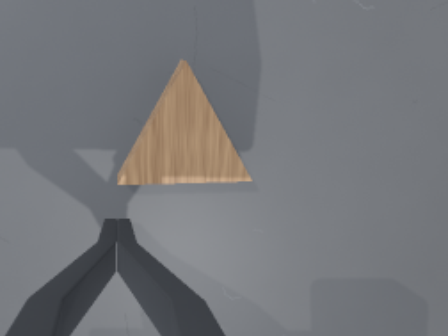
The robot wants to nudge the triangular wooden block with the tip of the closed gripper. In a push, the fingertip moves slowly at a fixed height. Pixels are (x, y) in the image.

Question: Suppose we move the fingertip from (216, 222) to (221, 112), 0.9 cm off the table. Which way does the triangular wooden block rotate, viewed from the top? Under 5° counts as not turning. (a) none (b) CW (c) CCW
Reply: c
